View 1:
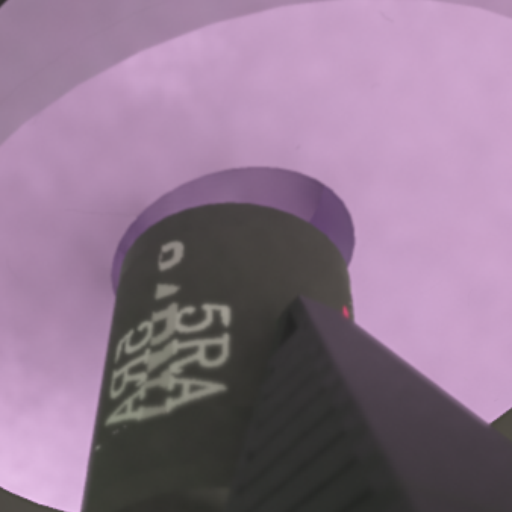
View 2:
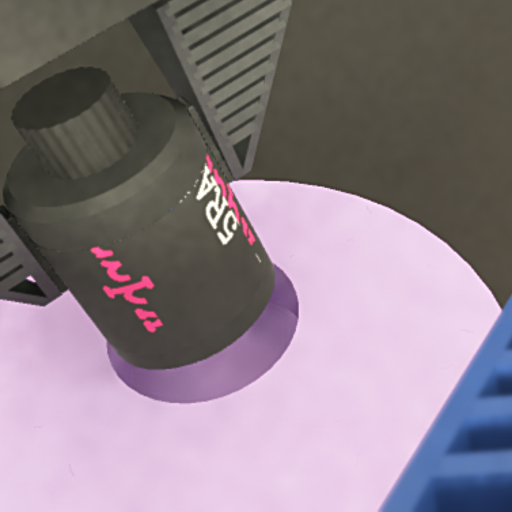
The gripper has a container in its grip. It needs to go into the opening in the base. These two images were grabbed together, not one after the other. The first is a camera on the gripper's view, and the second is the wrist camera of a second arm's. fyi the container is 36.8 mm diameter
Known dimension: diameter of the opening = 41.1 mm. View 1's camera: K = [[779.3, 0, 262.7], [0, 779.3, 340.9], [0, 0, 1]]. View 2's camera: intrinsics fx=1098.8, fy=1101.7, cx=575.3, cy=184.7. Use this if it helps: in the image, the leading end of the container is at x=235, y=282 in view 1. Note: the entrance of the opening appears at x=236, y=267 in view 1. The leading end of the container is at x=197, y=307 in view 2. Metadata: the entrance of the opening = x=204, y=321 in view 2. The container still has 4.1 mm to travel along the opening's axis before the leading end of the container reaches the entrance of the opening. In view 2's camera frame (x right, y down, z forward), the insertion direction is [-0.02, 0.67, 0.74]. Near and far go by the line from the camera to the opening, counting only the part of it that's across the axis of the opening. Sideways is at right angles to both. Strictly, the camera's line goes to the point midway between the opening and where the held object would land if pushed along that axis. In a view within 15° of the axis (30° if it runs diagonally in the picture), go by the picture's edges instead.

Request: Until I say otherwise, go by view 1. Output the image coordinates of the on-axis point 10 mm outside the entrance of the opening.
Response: x=250, y=311

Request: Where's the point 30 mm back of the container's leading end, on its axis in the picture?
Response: x=230, y=439

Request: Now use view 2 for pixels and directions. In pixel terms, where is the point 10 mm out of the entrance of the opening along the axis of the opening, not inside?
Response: x=193, y=294

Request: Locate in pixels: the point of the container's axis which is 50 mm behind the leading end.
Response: x=83, y=133

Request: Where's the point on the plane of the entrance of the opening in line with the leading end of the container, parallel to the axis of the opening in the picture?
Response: x=201, y=318

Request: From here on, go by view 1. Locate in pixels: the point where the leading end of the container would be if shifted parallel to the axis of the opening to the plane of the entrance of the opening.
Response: x=230, y=265

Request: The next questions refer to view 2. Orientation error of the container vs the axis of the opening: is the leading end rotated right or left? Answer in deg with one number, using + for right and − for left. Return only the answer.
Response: 8

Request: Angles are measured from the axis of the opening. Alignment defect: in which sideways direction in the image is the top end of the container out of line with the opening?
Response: Left

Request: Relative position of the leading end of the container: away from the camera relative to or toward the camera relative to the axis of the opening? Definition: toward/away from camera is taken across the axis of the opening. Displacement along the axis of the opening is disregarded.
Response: Away

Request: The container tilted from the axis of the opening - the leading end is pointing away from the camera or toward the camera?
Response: Toward

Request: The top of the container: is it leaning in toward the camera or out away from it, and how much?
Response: Out away from the camera, 11 degrees

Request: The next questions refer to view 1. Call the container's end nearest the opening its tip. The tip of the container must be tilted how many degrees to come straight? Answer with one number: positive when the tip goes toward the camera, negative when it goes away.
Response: +4°

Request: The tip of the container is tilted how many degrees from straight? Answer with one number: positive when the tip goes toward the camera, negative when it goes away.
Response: -4°
